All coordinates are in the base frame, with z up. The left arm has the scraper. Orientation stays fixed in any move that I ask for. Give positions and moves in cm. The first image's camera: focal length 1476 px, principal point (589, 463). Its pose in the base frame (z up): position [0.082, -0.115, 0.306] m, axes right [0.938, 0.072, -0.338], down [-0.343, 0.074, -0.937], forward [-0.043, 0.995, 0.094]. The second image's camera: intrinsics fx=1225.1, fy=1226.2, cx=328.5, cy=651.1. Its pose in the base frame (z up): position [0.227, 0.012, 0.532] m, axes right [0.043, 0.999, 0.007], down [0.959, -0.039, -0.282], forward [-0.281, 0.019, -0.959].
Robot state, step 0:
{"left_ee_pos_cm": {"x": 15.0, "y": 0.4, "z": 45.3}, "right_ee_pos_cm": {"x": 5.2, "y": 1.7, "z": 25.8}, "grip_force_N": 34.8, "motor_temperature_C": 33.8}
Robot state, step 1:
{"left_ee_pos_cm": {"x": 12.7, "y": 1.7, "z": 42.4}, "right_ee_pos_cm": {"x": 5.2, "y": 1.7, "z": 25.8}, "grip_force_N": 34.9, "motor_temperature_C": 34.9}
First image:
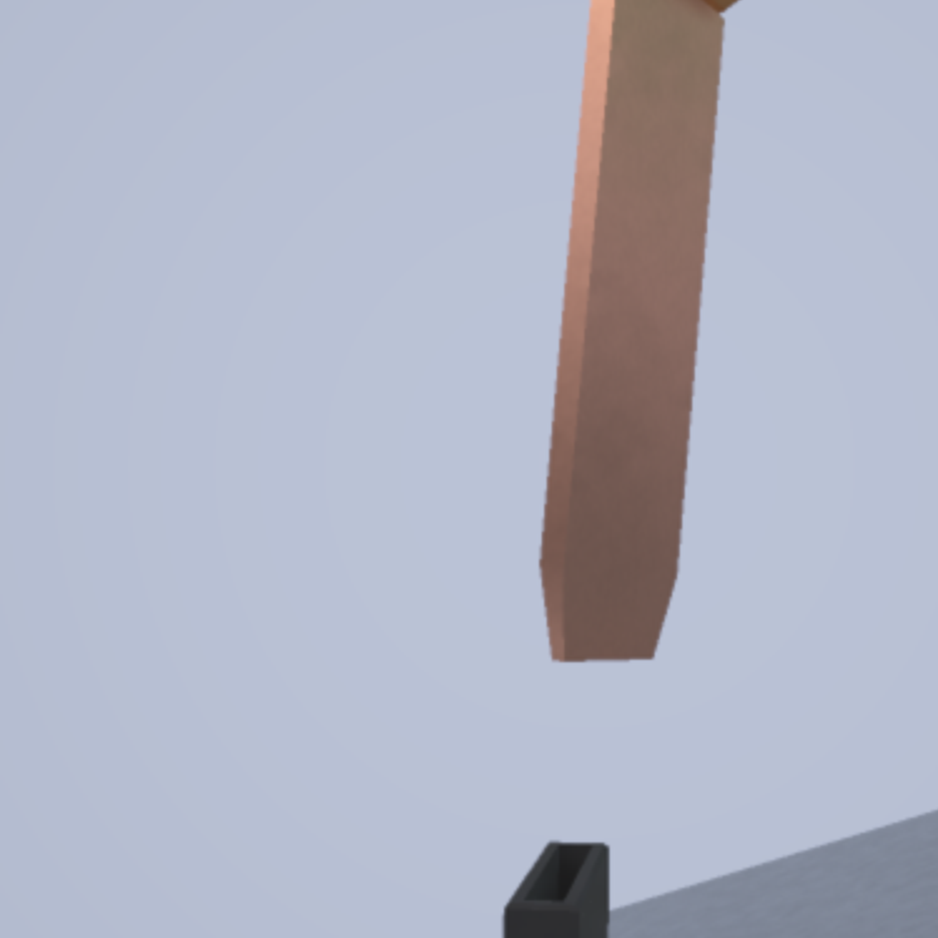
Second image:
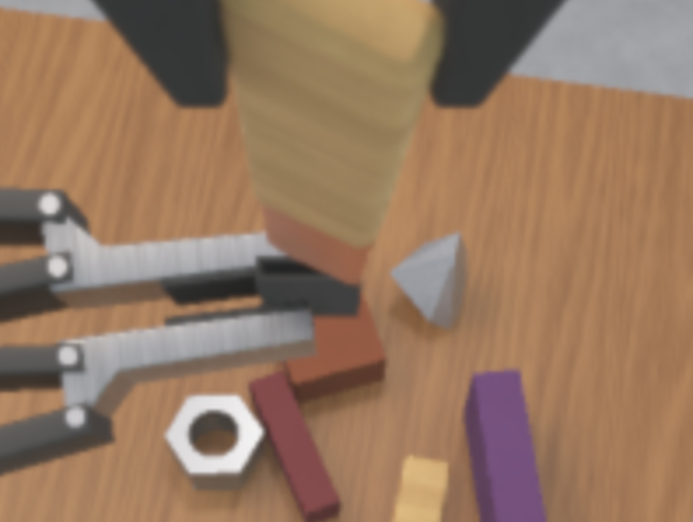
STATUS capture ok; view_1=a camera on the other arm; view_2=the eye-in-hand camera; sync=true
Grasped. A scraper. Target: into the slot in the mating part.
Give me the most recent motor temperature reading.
34.9 C
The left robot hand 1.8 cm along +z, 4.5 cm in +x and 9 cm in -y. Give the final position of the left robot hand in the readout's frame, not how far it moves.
{"x": 17.2, "y": -7.3, "z": 44.2}
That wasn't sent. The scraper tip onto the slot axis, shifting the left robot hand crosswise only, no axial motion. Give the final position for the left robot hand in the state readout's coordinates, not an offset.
{"x": 12.4, "y": 1.5, "z": 42.5}
